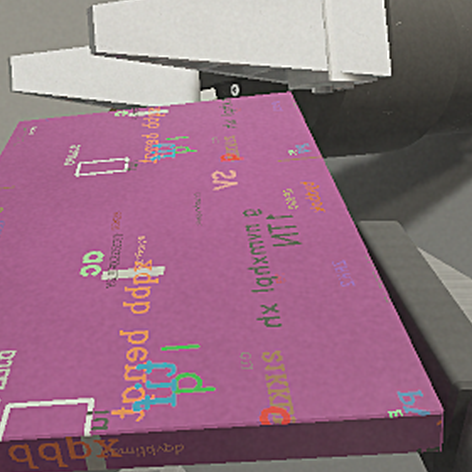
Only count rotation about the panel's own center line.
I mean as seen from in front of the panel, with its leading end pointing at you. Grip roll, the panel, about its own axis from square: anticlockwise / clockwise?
clockwise
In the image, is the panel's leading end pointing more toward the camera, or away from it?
away
